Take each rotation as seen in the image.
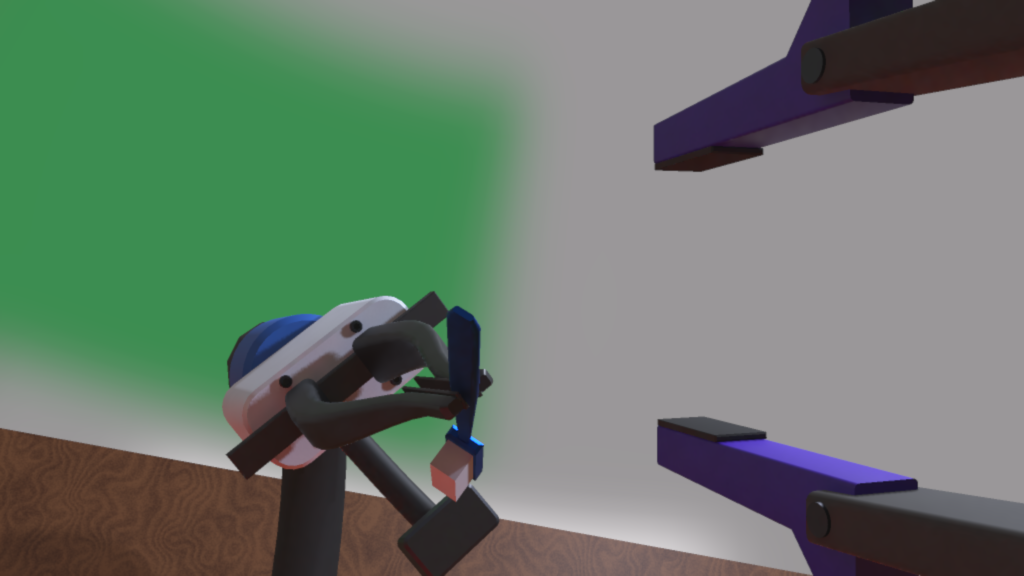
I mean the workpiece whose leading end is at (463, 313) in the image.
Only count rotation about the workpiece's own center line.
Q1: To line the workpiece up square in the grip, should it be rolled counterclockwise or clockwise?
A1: Clockwise
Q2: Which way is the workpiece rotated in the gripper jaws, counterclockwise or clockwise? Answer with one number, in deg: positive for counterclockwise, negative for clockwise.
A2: 12
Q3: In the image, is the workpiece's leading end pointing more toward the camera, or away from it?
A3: Toward
